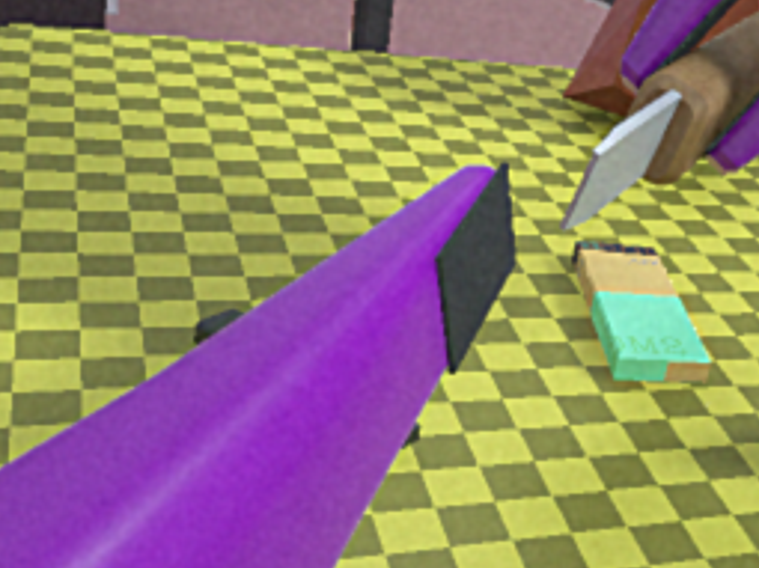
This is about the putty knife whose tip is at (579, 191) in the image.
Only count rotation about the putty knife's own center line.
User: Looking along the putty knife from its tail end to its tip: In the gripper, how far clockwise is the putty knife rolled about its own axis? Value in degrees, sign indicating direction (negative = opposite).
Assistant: 13
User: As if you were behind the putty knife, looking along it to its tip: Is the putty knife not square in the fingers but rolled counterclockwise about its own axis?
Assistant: No
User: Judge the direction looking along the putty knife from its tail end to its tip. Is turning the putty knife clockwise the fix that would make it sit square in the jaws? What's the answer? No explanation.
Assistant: No
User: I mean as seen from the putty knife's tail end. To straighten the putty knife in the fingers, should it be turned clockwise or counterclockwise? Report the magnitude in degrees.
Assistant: Counterclockwise, 13°
